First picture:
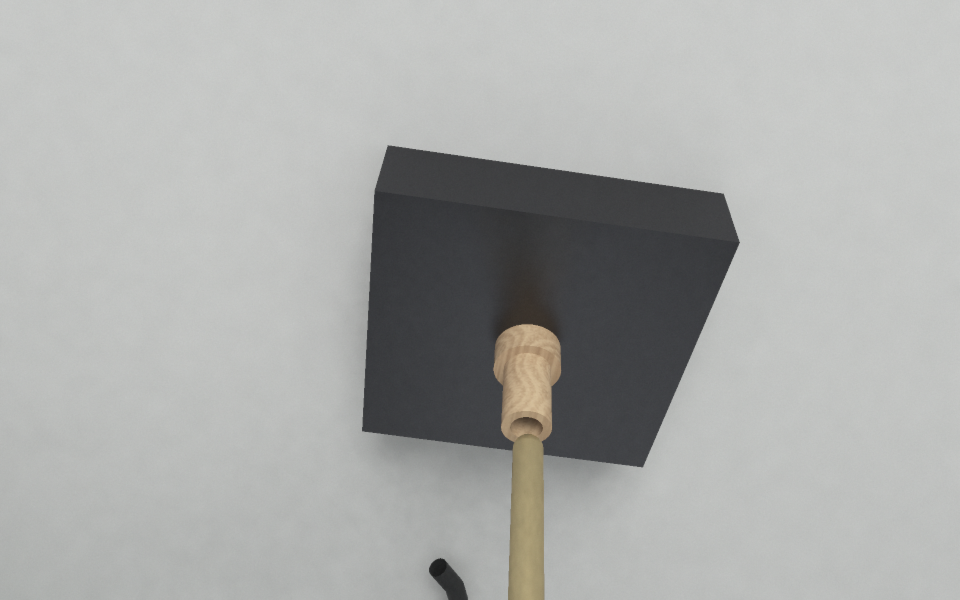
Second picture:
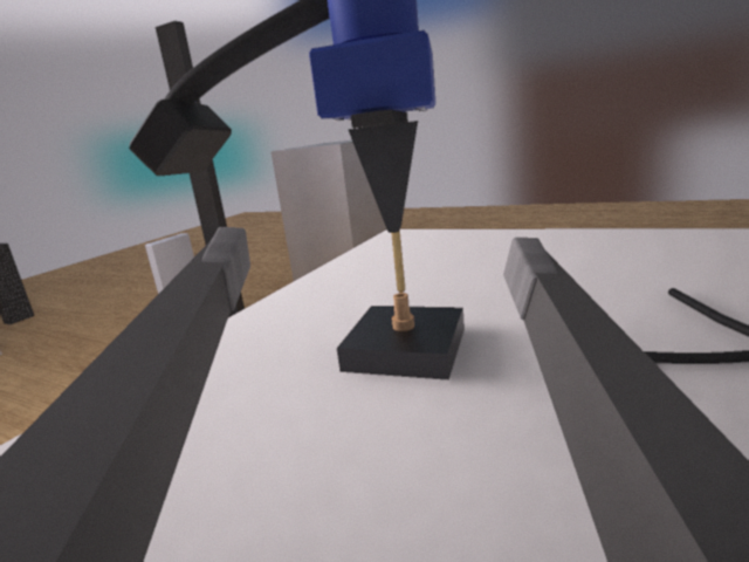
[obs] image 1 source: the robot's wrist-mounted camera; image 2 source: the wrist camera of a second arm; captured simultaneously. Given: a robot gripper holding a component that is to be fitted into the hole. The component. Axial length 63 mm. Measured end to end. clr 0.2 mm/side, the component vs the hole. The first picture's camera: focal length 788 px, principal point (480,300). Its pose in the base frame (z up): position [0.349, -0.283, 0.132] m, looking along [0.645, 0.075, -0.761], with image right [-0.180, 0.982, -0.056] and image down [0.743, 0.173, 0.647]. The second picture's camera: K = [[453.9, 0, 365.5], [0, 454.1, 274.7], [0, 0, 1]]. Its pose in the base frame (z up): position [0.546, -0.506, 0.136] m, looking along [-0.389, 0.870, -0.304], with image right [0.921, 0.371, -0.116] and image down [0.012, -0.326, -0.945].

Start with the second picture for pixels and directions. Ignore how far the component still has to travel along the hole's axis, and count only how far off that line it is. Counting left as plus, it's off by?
-0.7 mm
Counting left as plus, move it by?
0.7 mm
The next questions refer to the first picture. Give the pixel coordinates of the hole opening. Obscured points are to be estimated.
(526,427)
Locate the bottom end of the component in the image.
(528,437)
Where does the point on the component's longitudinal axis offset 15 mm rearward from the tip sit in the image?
(527,507)
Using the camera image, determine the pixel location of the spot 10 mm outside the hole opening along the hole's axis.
(525,472)
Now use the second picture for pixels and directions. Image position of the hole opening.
(400,295)
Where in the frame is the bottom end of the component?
(401,292)
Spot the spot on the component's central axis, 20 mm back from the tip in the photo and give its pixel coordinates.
(398,261)
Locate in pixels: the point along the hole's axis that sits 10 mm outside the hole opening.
(399,279)
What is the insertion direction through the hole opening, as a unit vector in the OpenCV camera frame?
[0.12, 0.95, 0.30]
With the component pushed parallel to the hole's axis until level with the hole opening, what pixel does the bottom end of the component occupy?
(401,295)
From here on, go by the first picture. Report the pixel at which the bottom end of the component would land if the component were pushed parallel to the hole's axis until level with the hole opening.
(528,430)
